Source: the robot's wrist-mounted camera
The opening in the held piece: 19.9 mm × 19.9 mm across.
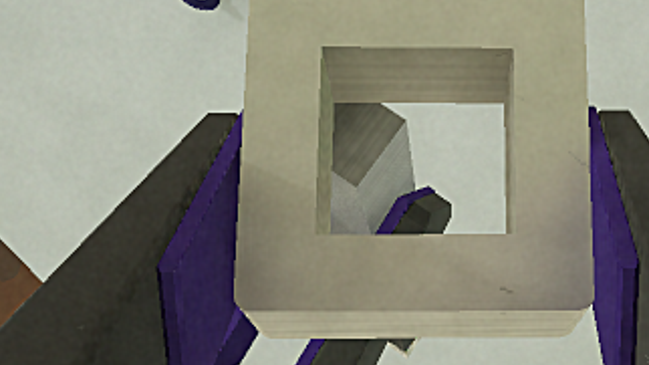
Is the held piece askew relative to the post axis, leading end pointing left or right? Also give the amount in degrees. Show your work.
Leading end at x=418, y=184
10 mm back along its center line: x=417, y=159
If it were straight, that would be at x=415, y=160
The difference has a component of 2.2 px right
At about 9.38 px/mm, that's 2.2 / 9.38 = 0.2 mm
Its tail end leans asin(0.2 / 10) = 1° that way, so its leading end points left
So: left, 1°

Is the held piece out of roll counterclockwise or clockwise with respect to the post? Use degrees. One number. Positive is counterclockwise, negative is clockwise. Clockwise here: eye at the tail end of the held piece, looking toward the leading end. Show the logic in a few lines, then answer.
Across its leading end, its midline runs from x=264, y=184 to x=571, y=185
Matched to the post, that would run from x=295, y=101 to x=546, y=270
So it's rolled about 35° counterclockwise
So: 35

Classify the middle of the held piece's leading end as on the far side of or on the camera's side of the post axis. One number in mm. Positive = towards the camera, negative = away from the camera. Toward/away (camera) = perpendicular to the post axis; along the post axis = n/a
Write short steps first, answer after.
Leading end at x=418, y=184, post at x=347, y=130
Gap along the axis ≈ 1.3 mm
Pushed straight on, it lands at x=419, y=187
Its miss has a component of 71.1 px towards the camera
Scale that way ≈ 8.25 px/mm
Offset = 71.1 / 8.25 = 8.6 mm
So: 8.6
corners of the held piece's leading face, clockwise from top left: x=270, y=41, x=566, y=43, x=575, y=337, x=256, y=339
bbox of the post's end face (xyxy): [287, 74, 406, 187]
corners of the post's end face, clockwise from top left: x=338, y=74, x=406, y=120, x=356, y=187, x=287, y=140
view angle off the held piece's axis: 16°
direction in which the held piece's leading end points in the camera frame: [-0.06, 0.31, 0.95]
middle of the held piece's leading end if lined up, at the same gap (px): x=346, y=127
